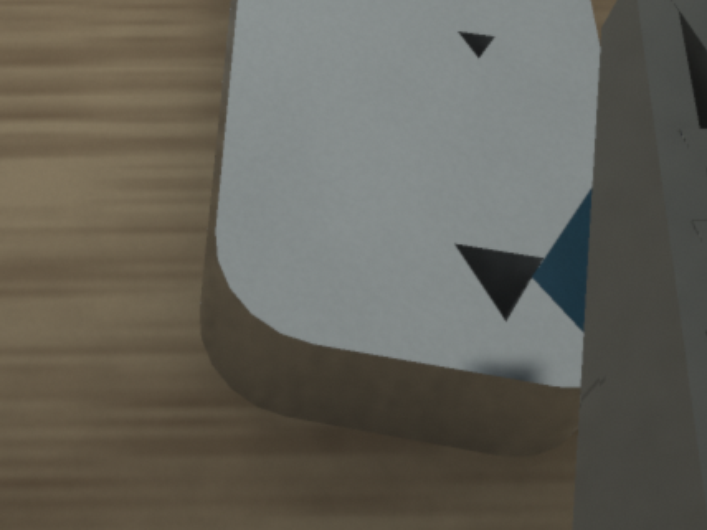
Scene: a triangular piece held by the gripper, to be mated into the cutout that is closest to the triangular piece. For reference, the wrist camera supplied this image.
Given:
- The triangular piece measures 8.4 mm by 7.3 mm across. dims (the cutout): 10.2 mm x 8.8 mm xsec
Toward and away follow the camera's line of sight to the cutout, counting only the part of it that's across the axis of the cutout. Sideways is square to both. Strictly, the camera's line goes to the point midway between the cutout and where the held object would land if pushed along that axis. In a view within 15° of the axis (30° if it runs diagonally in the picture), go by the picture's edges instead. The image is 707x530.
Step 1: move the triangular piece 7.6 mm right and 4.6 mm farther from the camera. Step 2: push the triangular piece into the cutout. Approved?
Not yet. That move goes the wrong way. Twist the triangular piece 10° clockwise, as seen from its top. Move the triangular piece 7.6 mm left and 4.6 mm farther from the camera. Then slide it straight in.
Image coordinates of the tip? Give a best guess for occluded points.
(578, 300)
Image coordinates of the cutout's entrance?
(501, 273)
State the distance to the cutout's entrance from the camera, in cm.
14.0 cm
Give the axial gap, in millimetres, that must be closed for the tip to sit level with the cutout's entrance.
11.0 mm
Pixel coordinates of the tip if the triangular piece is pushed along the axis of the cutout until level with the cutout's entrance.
(544, 346)
